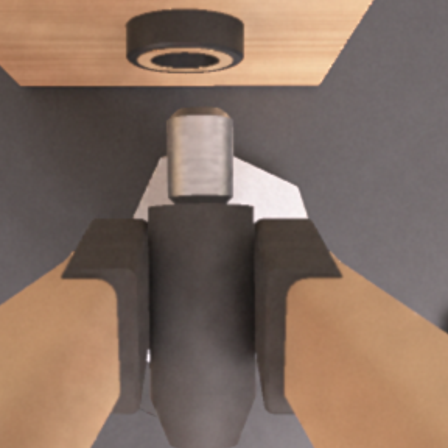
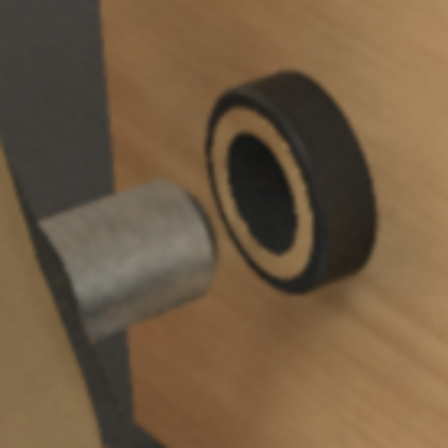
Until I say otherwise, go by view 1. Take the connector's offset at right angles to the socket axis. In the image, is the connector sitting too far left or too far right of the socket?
Right
